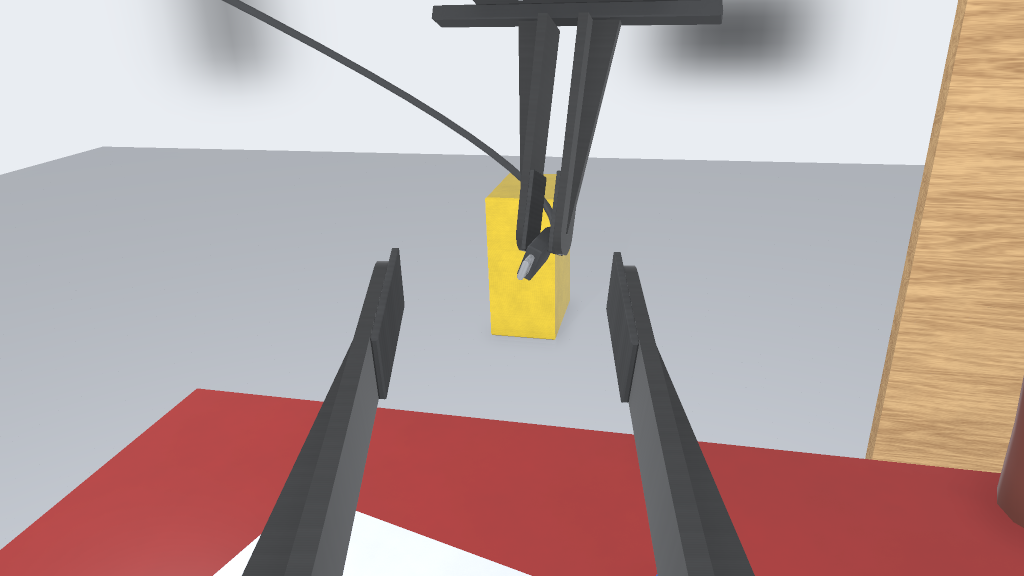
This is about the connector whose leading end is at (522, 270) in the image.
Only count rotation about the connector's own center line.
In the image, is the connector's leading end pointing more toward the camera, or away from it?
toward
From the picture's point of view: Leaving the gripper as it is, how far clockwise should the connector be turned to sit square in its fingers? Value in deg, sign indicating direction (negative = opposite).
-23
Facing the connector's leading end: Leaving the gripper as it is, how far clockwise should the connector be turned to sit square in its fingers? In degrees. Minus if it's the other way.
-23
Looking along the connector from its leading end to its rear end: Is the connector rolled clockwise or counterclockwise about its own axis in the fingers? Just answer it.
clockwise
